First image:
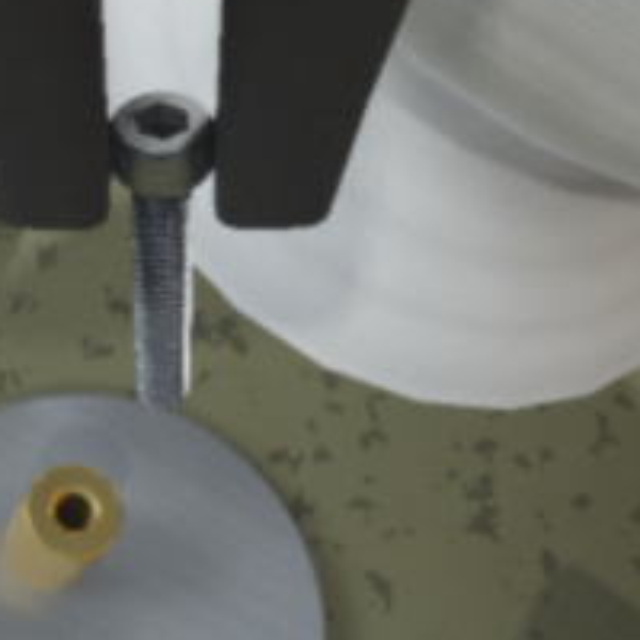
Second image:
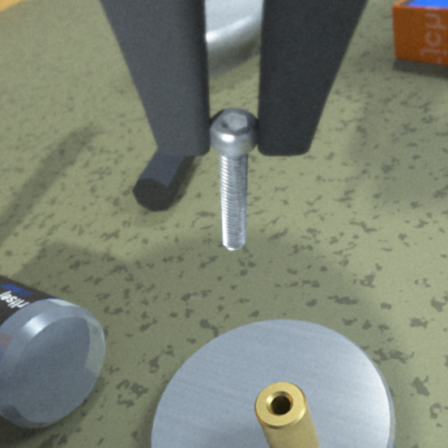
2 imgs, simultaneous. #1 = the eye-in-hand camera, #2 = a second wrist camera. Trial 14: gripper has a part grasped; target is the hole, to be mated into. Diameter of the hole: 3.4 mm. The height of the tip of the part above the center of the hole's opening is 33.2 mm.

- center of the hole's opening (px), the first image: (74, 510)
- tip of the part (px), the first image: (161, 389)
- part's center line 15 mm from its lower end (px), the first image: (161, 195)
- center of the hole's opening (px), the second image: (279, 403)
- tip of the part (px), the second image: (233, 241)
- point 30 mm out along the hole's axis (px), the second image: (231, 271)
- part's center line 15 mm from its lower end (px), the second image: (233, 154)
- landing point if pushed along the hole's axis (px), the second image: (286, 391)
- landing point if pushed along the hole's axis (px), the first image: (60, 531)

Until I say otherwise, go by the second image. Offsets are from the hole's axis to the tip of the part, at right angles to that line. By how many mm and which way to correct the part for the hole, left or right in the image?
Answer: 2 mm left

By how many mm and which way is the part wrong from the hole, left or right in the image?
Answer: 2 mm right

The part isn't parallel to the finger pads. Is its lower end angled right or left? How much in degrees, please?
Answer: 0.0°

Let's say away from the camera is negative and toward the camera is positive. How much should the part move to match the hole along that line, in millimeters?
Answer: +2 mm

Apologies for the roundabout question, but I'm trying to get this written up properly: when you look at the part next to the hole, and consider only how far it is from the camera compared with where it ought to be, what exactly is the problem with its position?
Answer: It's too far from the camera

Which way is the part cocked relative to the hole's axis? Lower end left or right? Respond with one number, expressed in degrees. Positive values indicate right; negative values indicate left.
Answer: -10.6

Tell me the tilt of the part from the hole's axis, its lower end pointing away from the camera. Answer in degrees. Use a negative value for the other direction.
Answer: 18.4

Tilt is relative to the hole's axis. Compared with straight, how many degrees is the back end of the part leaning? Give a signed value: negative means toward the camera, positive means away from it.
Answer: -18.4°

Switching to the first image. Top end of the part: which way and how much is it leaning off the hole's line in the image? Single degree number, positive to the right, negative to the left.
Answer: -14.4°

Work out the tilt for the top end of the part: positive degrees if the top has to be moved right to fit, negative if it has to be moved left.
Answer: +14.4°

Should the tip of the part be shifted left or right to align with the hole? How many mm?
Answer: right, 1 mm

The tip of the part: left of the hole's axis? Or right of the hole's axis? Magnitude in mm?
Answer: left, 1 mm
